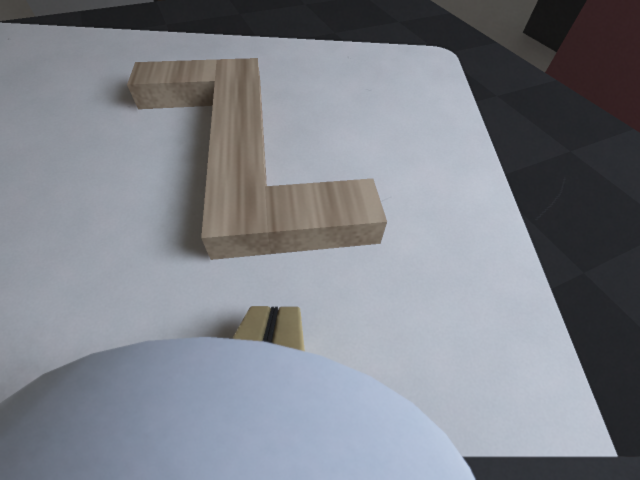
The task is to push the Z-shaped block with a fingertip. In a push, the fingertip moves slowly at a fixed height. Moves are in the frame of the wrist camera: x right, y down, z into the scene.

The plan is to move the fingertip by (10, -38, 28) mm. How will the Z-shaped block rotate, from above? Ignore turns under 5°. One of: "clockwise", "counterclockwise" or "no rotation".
counterclockwise
